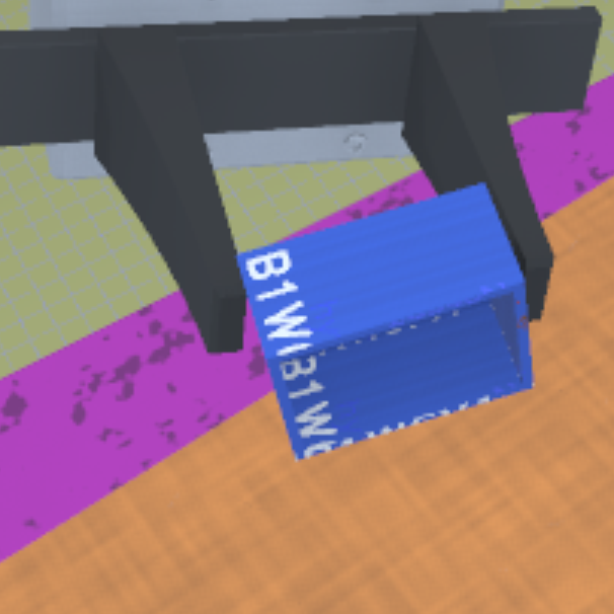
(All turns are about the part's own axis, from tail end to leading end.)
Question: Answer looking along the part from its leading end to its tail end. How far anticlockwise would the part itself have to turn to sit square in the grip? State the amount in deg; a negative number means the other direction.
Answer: -16

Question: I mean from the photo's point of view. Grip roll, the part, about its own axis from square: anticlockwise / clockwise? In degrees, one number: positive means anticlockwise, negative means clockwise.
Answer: 16

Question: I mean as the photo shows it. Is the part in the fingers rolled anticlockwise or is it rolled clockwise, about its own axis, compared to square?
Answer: Anticlockwise

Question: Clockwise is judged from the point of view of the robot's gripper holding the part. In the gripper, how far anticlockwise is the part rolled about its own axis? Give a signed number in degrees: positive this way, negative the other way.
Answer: -16
